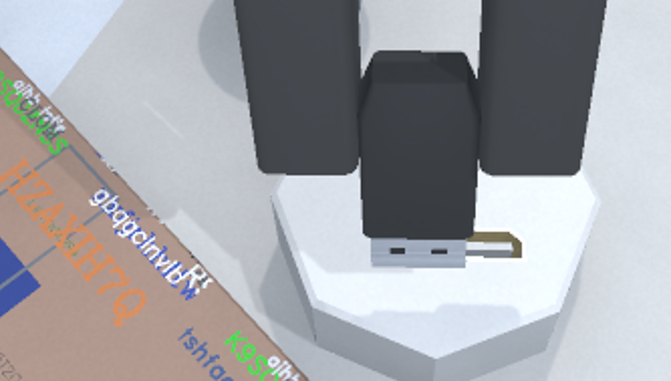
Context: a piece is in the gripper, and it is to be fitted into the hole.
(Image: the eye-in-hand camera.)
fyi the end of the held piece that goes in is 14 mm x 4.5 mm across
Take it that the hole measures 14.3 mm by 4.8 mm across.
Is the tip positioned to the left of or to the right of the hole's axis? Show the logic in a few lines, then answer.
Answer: Tip at (418, 256), hole at (478, 244)
Gap along the axis ≈ 12.1 mm
Pushed straight in, it lands at (416, 287)
Its miss has a component of 56.6 px to the left
Scale that way ≈ 6.18 px/mm
Offset = 56.6 / 6.18 = 9.2 mm
Answer: Left

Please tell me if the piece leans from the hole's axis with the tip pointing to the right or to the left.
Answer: Right

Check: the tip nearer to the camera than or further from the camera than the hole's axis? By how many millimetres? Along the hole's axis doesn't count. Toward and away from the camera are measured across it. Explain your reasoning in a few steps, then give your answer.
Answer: Tip at (418, 256), hole at (478, 244)
Gap along the axis ≈ 12.1 mm
Pushed straight in, it lands at (416, 287)
Its miss has a component of 51.0 px nearer to the camera
Scale that way ≈ 5.71 px/mm
Offset = 51.0 / 5.71 = 8.9 mm
Answer: Nearer, 8.9 mm

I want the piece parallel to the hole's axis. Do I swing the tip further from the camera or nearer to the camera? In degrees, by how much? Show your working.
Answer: If it were straight, the piece would be seen about 24° from end-on
It's seen about 37° from end-on
Its top leans 37 - 24 = 13° further from the camera, so its tip points nearer to the camera
Answer: Further, 13 degrees

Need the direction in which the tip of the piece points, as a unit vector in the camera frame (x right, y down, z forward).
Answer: [0.00, 0.70, 0.71]

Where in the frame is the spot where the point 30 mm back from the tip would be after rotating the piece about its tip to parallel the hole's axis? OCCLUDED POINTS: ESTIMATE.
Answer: (424, 161)

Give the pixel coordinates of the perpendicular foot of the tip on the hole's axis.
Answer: (484, 211)
